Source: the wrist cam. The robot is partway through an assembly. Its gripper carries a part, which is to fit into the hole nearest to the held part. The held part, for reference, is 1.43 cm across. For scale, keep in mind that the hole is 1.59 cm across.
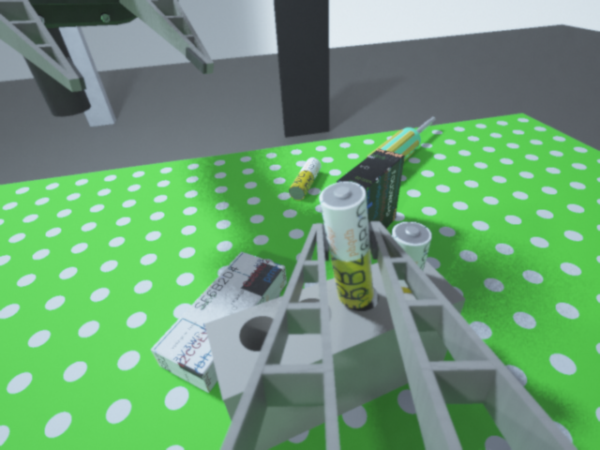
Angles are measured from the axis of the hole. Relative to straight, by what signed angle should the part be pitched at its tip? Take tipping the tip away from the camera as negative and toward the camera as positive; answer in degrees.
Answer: +4°

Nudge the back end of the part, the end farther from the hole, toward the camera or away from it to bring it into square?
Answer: Away from it

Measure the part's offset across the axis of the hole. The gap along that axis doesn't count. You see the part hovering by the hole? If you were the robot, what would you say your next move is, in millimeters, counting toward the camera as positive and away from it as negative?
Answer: -1.8 mm

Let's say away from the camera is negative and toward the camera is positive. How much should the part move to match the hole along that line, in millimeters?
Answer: -1.8 mm

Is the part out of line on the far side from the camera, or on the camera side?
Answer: On the camera side, 1.8 mm.

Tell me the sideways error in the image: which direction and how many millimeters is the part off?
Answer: Left, 1.6 mm

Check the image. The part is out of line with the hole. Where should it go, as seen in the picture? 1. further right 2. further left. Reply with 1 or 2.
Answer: 1

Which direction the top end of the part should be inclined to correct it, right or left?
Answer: It should be inclined to the right.
